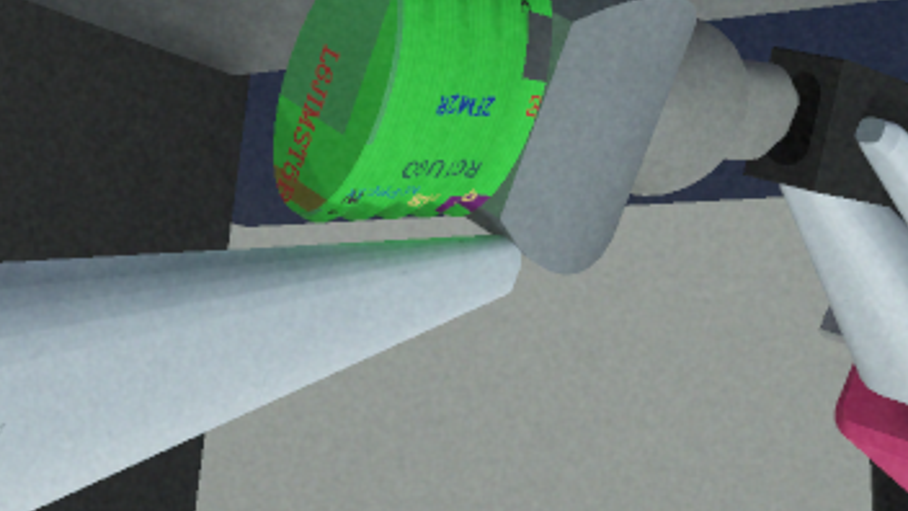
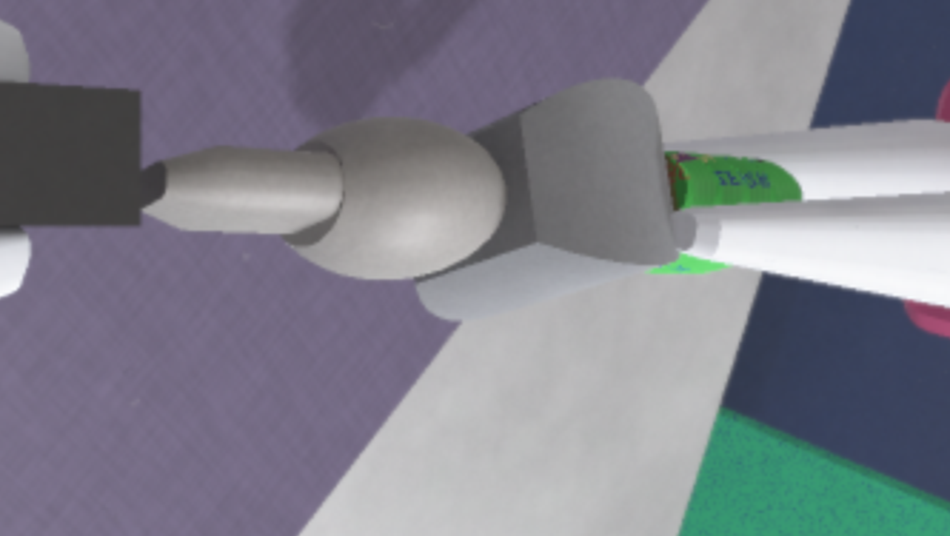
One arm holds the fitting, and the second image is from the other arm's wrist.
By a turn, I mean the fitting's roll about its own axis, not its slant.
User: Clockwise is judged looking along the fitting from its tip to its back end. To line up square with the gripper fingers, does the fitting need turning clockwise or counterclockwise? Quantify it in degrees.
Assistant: 24° clockwise
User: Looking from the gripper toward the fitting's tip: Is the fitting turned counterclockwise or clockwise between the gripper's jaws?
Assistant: Clockwise
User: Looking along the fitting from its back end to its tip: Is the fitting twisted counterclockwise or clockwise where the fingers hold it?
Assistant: Clockwise
